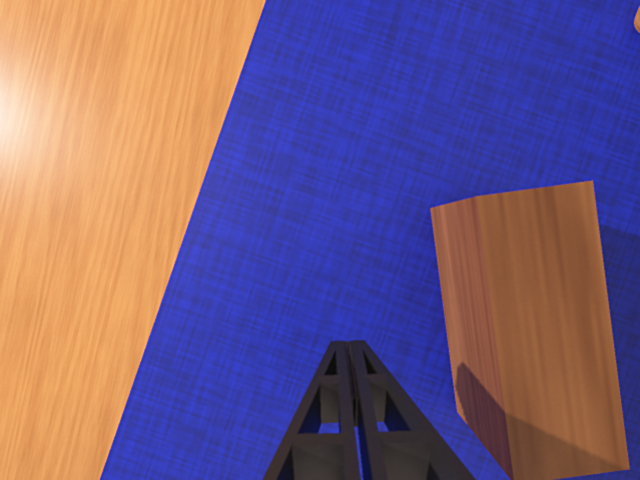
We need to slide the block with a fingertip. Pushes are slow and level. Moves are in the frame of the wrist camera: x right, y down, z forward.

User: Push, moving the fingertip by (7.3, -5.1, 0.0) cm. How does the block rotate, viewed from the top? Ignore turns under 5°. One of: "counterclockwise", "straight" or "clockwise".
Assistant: clockwise

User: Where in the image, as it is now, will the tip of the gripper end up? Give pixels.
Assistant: (532, 224)

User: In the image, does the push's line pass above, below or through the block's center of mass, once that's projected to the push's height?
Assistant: Above it

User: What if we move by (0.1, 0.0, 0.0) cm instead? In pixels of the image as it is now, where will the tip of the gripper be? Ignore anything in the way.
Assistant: (350, 354)

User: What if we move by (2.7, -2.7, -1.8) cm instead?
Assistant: (429, 293)

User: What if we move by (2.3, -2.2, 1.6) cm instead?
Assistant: (397, 291)

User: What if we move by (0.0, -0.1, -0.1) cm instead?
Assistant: (348, 351)

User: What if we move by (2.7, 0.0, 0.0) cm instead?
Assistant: (414, 354)

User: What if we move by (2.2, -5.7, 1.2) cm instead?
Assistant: (396, 212)

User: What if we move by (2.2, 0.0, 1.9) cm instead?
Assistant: (393, 340)
